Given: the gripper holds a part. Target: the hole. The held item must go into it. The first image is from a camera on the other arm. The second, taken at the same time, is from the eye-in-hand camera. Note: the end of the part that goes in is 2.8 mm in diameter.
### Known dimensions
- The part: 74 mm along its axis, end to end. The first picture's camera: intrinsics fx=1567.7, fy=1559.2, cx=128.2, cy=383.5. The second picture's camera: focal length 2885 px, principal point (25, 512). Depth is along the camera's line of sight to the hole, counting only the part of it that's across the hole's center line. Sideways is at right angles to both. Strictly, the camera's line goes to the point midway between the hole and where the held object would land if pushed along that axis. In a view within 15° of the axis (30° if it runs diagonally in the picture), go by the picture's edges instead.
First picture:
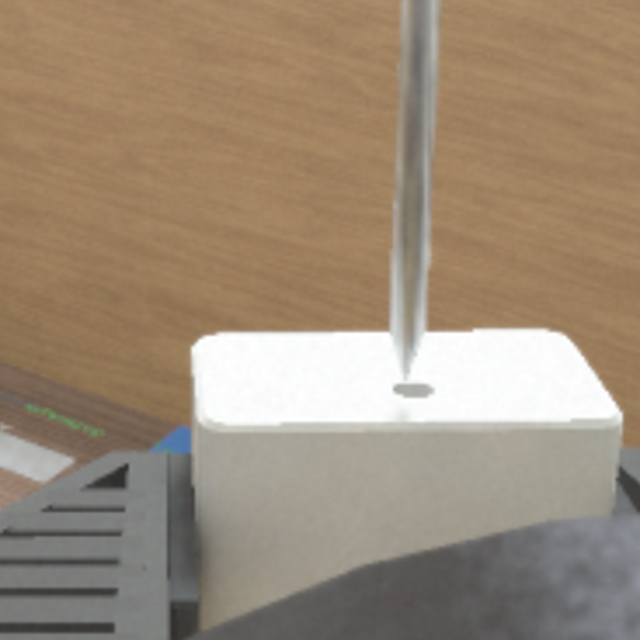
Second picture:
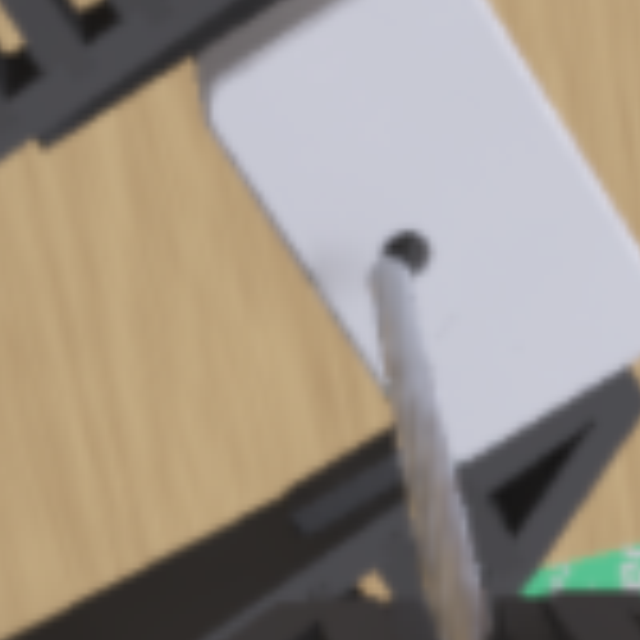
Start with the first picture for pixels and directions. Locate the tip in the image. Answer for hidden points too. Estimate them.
(405, 379)

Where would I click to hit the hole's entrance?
(413, 390)

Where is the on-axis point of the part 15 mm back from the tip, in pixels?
(412, 200)

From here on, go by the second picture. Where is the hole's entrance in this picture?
(406, 254)

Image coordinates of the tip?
(385, 259)

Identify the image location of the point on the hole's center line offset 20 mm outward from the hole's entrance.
(440, 347)

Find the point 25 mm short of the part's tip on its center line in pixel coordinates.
(409, 381)

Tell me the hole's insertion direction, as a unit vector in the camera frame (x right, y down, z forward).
[0.01, -0.38, 0.93]

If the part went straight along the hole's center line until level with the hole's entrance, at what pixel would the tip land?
(382, 253)

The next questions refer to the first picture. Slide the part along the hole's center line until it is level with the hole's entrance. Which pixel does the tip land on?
(404, 396)

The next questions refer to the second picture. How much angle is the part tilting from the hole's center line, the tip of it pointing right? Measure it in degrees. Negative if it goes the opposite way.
2.2

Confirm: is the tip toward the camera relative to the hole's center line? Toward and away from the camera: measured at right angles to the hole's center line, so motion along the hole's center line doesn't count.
yes
